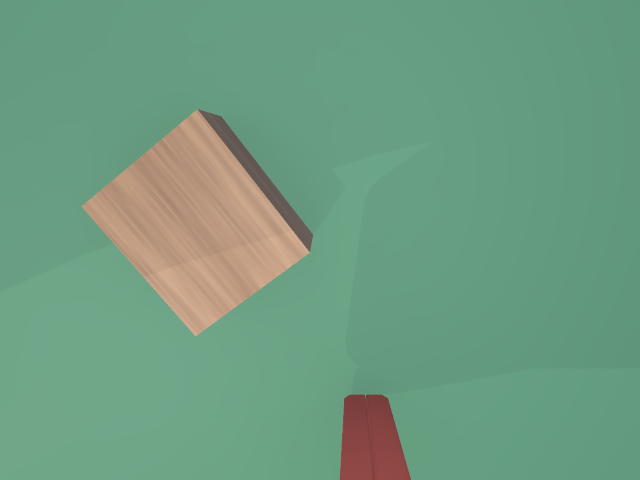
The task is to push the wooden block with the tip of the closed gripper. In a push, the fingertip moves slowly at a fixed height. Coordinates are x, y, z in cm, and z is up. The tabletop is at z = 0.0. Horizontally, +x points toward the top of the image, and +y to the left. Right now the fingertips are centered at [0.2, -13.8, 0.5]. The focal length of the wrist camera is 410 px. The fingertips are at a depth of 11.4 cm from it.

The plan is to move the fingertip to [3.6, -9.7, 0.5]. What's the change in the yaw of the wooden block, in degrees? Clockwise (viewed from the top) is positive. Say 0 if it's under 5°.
19
